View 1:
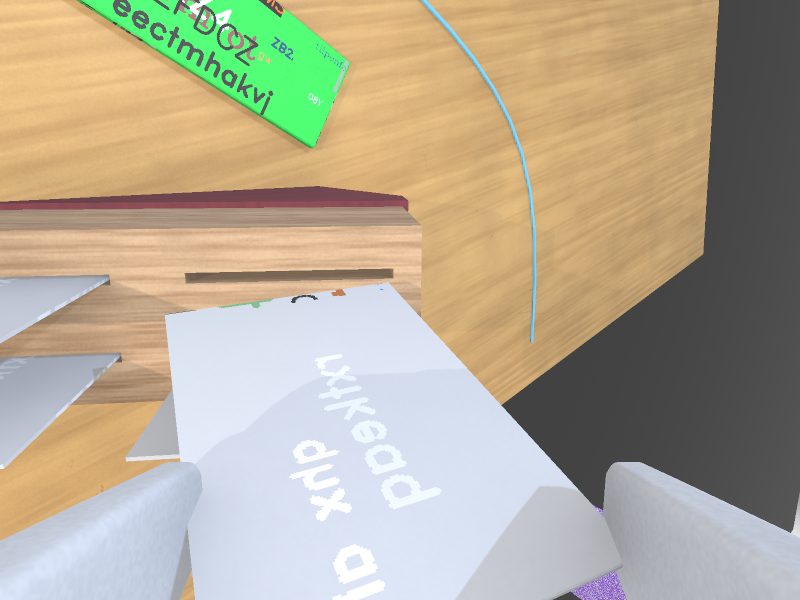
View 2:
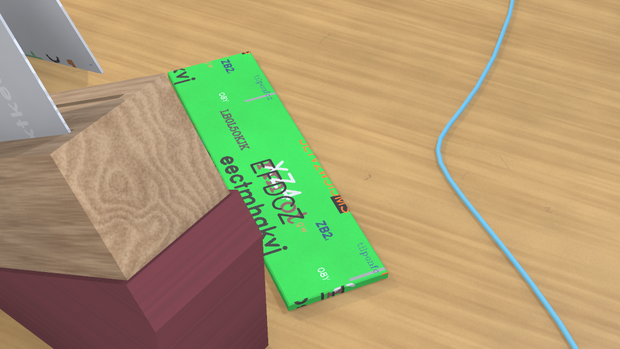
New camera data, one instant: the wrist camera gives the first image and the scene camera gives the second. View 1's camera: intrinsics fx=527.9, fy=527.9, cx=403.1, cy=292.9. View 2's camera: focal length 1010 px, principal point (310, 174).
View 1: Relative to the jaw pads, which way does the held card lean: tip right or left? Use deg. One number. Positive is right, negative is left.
-24

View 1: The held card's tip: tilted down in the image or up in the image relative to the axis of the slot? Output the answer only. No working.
Up

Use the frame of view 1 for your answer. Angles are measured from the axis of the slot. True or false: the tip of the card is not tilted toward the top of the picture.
False

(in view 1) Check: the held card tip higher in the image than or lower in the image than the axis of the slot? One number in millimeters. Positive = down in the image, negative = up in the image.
1

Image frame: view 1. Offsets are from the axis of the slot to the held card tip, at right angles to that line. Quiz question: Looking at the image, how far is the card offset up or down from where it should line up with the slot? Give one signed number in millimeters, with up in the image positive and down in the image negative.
-1 mm

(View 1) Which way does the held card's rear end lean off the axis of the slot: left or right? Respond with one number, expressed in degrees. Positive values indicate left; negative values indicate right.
-18
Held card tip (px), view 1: (285, 298)
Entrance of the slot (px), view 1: (291, 275)
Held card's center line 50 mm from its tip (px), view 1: (355, 432)
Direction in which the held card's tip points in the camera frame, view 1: [-0.41, -0.44, 0.80]
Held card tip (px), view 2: (50, 61)
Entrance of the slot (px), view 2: (79, 102)
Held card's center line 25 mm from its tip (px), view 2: (12, 3)
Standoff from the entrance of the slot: 17 mm
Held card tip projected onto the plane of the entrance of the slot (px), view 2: (76, 104)
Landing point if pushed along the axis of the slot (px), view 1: (291, 280)
